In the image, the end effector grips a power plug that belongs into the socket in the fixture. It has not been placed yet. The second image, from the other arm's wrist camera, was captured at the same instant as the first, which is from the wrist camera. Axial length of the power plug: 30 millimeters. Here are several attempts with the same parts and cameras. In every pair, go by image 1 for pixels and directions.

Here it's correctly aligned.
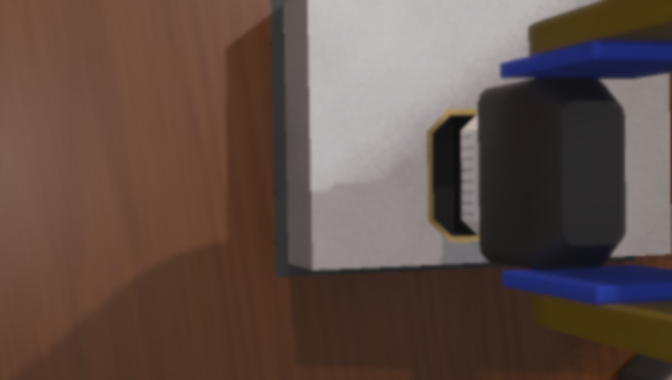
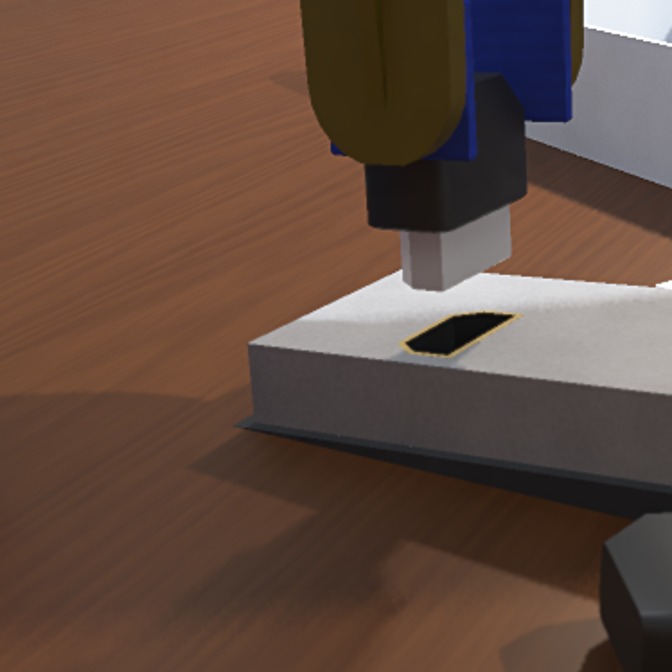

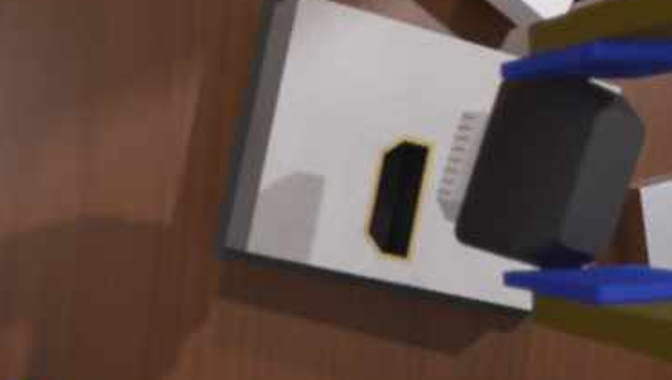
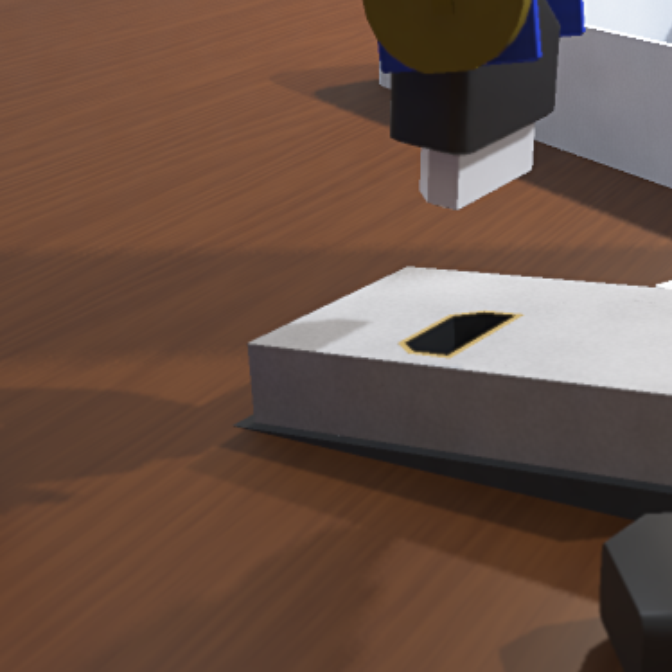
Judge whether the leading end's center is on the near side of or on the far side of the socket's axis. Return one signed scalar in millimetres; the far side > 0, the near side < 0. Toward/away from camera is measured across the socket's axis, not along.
1

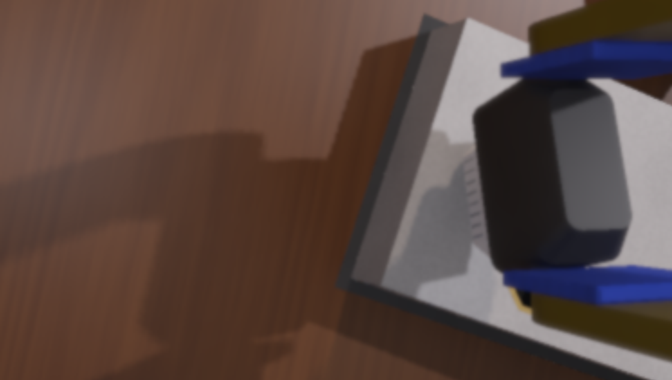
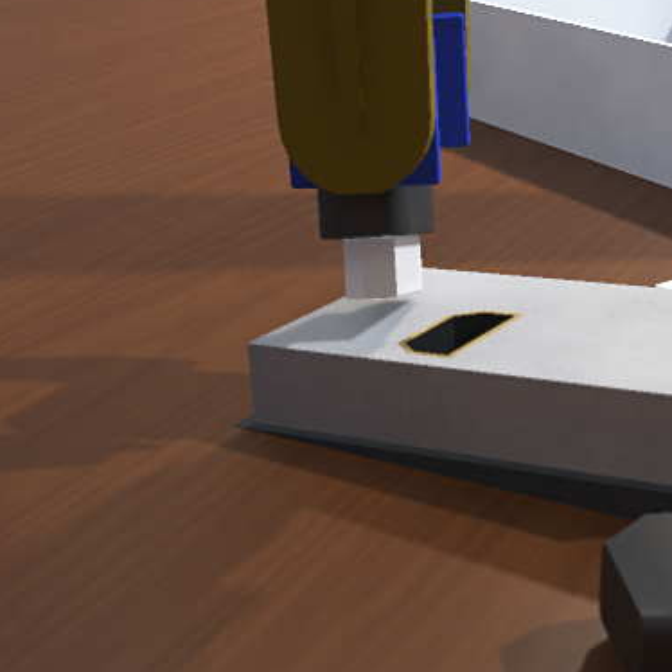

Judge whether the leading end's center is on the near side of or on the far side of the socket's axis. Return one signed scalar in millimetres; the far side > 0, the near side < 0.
-14
